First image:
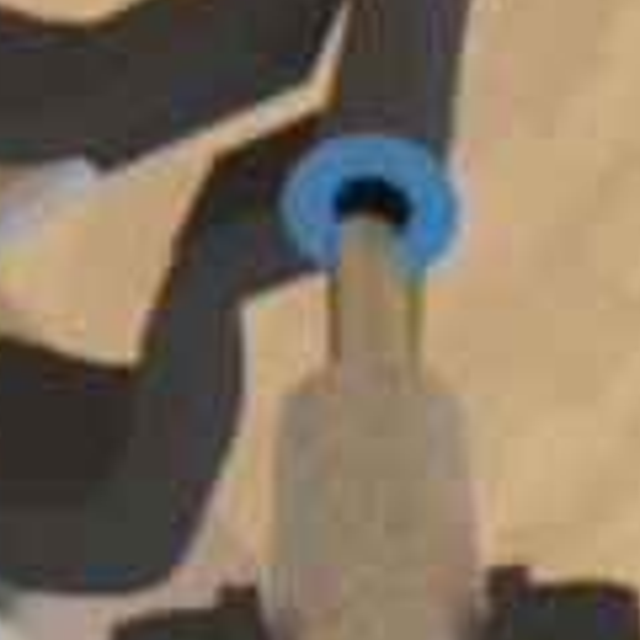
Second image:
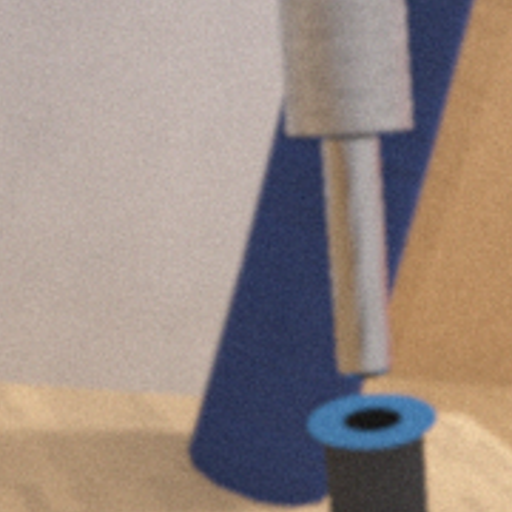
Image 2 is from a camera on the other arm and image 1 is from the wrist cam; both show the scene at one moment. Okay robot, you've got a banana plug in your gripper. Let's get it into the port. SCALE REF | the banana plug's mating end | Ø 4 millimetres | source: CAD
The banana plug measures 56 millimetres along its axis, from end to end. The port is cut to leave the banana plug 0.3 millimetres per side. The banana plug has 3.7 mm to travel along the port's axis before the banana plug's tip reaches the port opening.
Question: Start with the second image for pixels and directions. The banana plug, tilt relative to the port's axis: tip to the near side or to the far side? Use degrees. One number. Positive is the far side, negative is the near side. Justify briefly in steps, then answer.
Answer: If it were straight, the banana plug would be seen about 68° from end-on
It's seen about 77° from end-on
Its back end leans 77 - 68 = 9° to the far side, so its tip points to the near side
Answer: -9
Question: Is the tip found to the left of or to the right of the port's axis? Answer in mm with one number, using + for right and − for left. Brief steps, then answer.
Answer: Tip at (366, 374), port at (372, 419)
Gap along the axis ≈ 3.7 mm
Pushed straight in, it lands at (369, 419)
Its miss has a component of 3.4 px left
Scale that way ≈ 13.36 px/mm
Offset = 3.4 / 13.36 = 0.3 mm
Answer: -0.3
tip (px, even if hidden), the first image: (363, 243)
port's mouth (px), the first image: (371, 208)
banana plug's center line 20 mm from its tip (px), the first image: (371, 463)
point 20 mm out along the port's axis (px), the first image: (327, 449)
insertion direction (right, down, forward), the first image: [0.08, -0.47, 0.88]
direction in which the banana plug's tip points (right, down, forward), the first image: [-0.04, -0.38, 0.92]
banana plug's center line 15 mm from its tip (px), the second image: (352, 172)
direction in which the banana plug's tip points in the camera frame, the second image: [0.06, 0.99, 0.14]
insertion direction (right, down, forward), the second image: [0.05, 0.95, 0.30]
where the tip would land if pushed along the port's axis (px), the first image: (370, 204)
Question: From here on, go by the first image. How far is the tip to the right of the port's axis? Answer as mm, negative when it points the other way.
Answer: -0.1
